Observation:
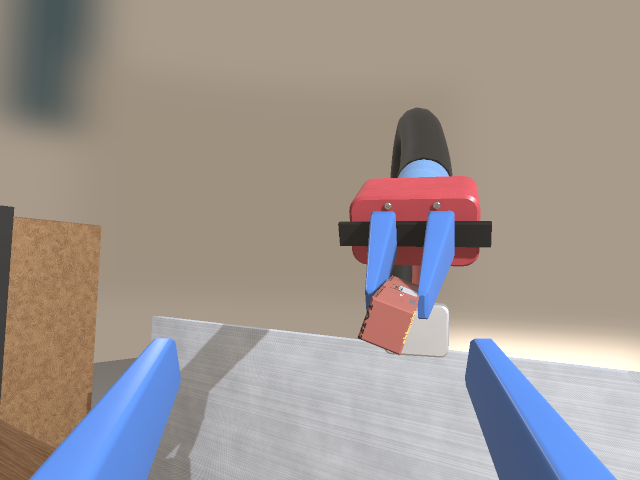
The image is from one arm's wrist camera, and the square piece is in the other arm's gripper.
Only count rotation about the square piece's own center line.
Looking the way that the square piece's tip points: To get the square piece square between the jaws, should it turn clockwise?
yes
